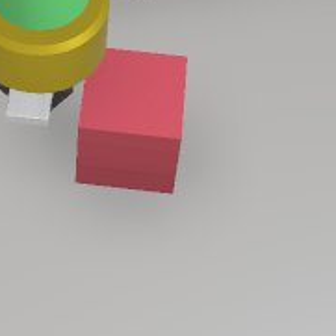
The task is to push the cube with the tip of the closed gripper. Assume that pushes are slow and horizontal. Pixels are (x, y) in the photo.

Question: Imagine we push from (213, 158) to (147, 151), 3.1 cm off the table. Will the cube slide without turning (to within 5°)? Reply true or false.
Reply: false
